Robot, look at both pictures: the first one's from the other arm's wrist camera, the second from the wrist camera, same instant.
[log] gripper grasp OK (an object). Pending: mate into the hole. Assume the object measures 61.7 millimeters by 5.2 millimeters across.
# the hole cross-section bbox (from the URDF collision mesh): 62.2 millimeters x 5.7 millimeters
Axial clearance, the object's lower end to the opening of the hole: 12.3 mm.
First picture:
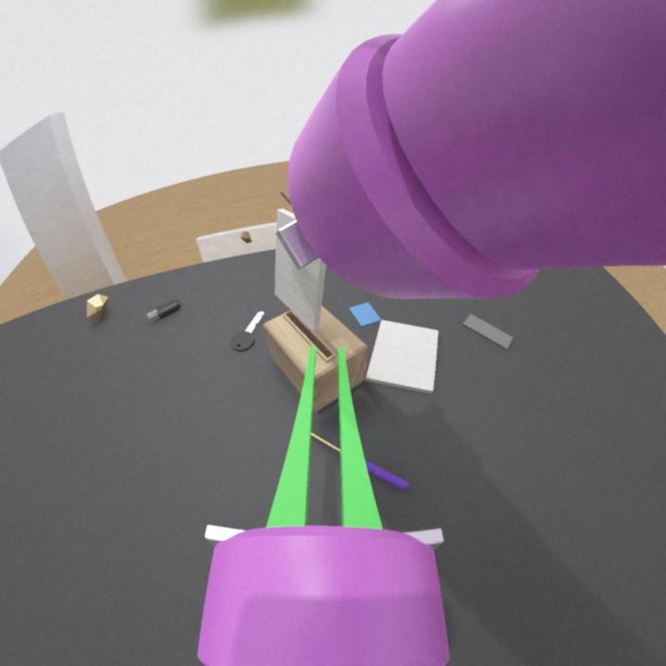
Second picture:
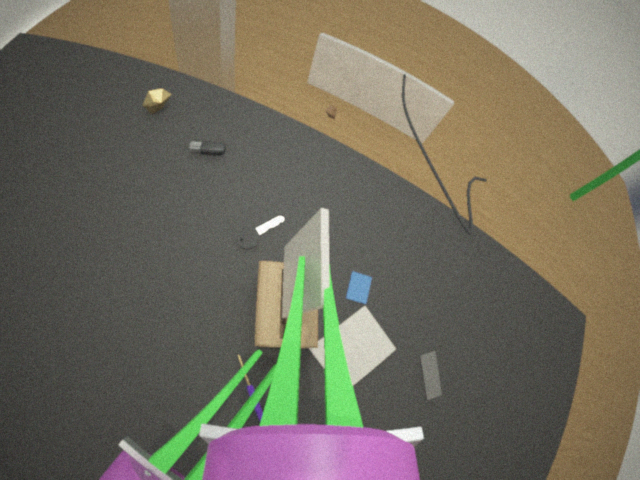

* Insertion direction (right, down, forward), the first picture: [0.04, 0.69, 0.72]
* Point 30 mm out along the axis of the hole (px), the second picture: (287, 298)
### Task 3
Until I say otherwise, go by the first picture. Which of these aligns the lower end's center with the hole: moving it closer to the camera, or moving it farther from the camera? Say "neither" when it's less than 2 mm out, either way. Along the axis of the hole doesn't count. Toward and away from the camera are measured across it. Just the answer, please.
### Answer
Closer
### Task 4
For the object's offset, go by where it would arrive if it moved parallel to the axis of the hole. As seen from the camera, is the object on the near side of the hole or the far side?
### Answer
far
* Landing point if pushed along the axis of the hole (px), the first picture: (296, 321)
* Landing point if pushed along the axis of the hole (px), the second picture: (284, 284)
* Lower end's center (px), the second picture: (286, 281)
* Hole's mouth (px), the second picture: (283, 303)
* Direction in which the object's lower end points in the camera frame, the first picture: [-0.11, 0.79, 0.61]
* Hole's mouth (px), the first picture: (307, 332)
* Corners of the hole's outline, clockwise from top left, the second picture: (282, 268), (288, 269), (286, 339), (279, 338)
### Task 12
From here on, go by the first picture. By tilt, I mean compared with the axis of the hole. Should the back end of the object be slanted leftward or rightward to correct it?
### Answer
It should be slanted leftward.
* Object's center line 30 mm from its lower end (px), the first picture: (296, 278)
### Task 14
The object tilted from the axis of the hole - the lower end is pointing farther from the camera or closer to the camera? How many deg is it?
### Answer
Closer, 7°
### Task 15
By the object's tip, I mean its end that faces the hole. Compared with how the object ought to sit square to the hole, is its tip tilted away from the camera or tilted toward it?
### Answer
Toward it
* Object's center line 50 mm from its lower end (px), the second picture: (308, 266)
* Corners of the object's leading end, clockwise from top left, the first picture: (274, 294), (279, 293), (318, 329), (313, 331)
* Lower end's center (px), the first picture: (295, 310)
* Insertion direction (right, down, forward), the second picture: [-0.21, 0.33, 0.92]
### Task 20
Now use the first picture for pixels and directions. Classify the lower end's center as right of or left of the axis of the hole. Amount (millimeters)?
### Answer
Left, 7.3 mm
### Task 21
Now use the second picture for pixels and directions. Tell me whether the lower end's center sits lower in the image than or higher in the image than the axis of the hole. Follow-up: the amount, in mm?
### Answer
Higher, 17.1 mm
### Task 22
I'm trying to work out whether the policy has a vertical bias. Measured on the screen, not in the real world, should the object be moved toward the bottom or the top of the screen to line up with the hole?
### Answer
Bottom
